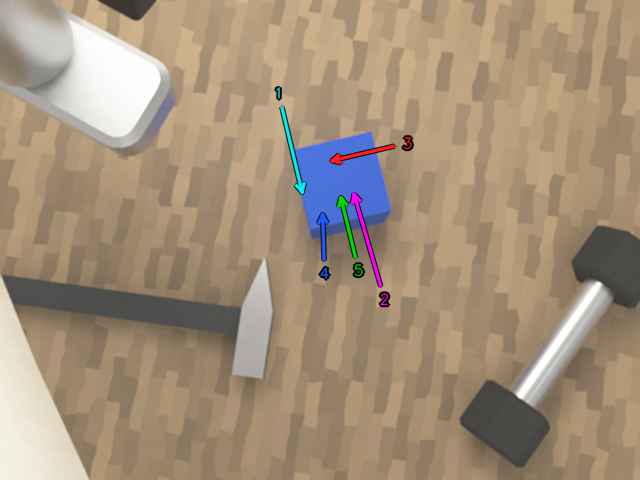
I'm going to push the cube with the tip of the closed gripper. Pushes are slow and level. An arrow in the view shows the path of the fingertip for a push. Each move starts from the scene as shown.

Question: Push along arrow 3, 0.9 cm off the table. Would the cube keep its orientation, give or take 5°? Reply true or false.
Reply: false

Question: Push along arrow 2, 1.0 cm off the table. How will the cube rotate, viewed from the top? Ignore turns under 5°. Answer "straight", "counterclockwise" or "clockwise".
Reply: counterclockwise
